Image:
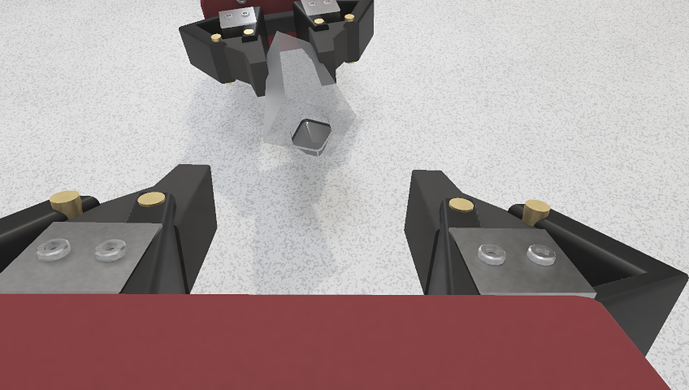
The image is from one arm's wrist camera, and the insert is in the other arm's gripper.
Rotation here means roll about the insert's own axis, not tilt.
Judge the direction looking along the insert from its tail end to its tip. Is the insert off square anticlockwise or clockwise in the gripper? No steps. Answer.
anticlockwise
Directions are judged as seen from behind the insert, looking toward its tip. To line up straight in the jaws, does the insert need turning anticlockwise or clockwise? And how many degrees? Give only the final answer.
clockwise, 30 degrees
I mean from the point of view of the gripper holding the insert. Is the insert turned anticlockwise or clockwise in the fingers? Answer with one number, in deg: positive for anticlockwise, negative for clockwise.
30
